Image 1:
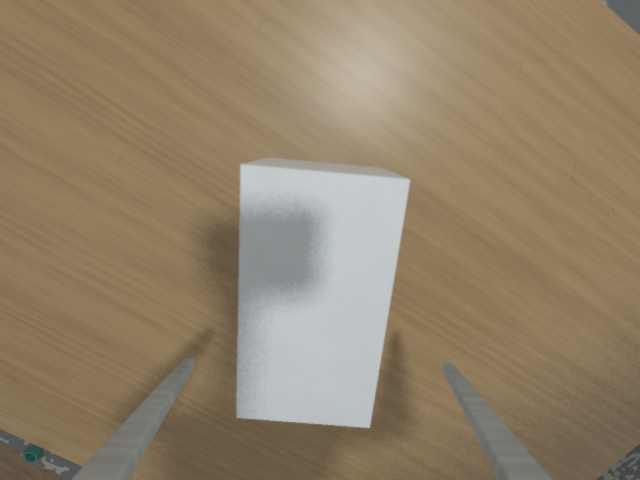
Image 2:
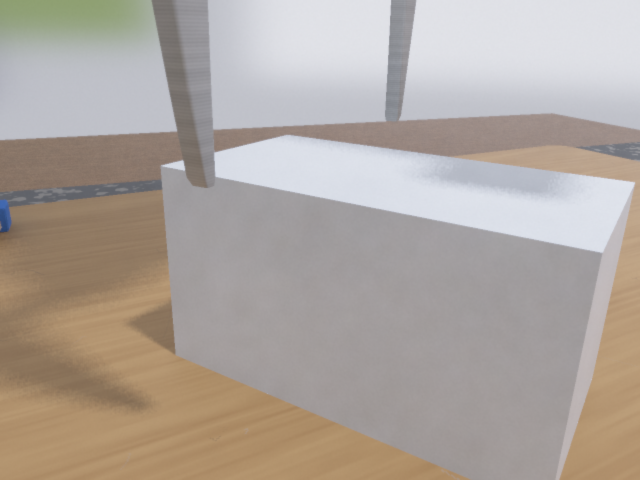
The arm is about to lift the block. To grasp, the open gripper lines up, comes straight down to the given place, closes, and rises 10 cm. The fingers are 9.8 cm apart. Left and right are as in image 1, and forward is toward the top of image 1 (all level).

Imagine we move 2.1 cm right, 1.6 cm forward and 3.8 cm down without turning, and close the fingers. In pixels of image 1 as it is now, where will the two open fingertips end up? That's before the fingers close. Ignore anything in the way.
(263, 285) and (462, 289)

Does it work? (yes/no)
no

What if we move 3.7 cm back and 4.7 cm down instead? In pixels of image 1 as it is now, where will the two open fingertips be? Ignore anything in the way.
(232, 363) and (406, 367)

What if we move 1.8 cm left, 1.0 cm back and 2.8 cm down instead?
(182, 342) and (383, 346)
